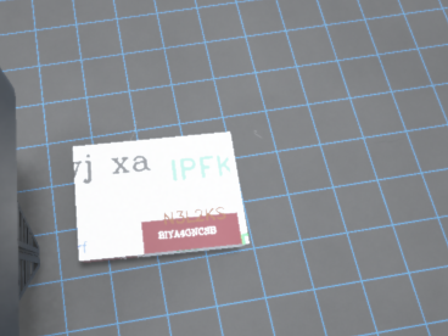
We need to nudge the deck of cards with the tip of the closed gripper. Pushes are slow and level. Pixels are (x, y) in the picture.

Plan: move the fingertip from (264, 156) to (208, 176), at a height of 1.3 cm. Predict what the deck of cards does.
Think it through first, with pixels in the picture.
In the picture, it goes mostly left.
The center of mass is at (157, 197).
The push's line passes through the center of mass.
Pushing left, through the center of mass, slides it with almost no turn.
Answer: It slides along with almost no turn.
